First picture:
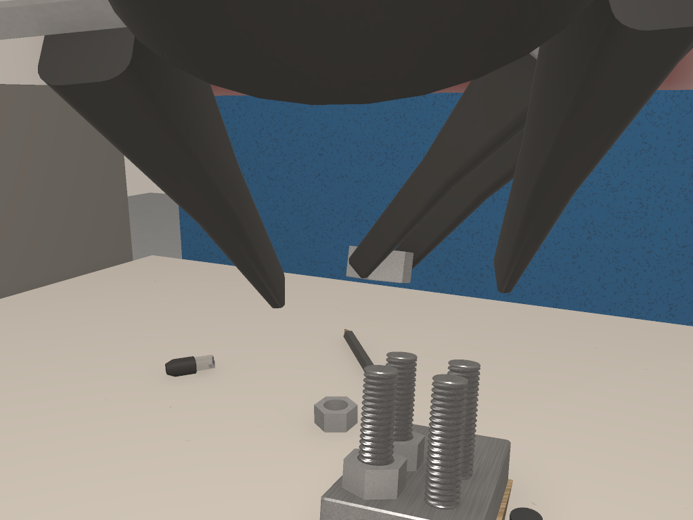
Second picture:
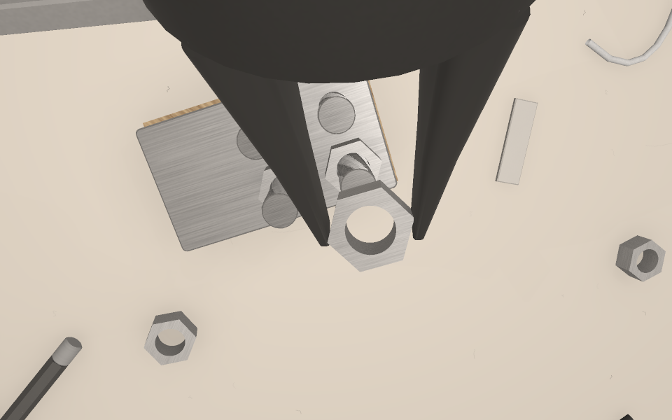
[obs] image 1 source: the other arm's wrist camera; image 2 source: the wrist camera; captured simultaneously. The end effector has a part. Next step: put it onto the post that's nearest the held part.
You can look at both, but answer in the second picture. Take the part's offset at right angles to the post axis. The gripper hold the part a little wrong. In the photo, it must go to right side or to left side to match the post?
Left side
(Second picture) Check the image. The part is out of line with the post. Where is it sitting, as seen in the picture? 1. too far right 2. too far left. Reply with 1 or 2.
1
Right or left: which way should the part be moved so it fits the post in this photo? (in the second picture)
left
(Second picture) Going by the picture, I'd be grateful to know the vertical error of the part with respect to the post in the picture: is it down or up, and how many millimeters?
Down, 4 mm
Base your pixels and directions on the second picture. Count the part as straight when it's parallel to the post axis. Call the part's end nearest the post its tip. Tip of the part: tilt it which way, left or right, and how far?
4° to the left
